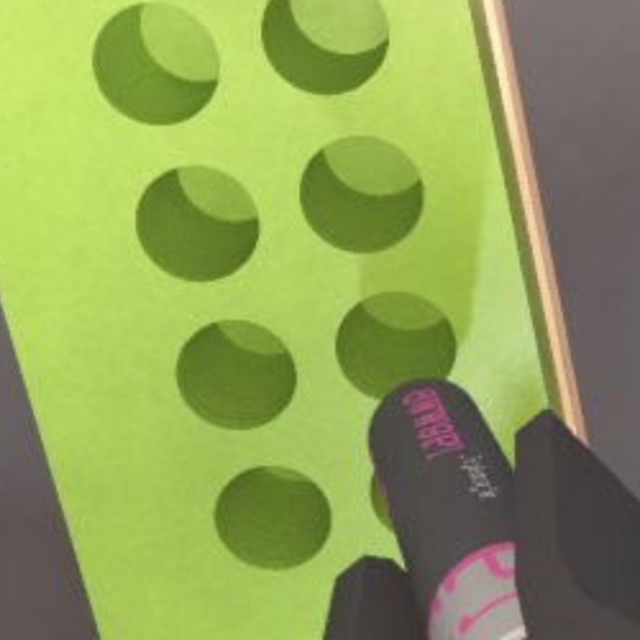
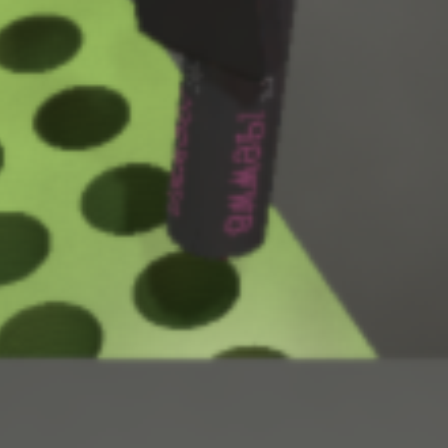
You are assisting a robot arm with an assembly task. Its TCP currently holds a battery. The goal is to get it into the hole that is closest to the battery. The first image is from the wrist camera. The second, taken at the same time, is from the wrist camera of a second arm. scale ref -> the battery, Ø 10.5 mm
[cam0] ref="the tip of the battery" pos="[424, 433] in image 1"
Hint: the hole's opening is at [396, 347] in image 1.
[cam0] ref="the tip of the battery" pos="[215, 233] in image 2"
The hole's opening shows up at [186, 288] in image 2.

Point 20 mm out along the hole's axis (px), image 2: [166, 149]
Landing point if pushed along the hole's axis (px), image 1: [431, 379]
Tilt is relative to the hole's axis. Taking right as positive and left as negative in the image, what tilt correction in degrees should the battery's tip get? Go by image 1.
11°
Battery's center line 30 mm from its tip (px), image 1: [495, 594]
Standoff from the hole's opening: 10 mm
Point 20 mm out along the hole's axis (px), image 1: [375, 458]
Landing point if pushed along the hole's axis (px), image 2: [224, 302]
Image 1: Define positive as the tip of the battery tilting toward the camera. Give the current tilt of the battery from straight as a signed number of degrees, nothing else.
-11
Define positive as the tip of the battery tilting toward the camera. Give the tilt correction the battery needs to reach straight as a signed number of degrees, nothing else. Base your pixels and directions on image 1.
11
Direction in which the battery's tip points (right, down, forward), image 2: [-0.10, 0.91, 0.39]
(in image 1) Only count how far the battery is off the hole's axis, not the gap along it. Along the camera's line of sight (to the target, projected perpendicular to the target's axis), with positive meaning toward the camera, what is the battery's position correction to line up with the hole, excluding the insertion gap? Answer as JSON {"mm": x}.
{"mm": 3}
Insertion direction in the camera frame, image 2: [0.08, 0.82, 0.57]
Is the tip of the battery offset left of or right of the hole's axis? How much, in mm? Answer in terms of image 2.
Right, 4 mm
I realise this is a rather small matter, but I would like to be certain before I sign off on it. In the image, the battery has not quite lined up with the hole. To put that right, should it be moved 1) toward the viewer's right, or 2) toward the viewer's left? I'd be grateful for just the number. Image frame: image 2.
2
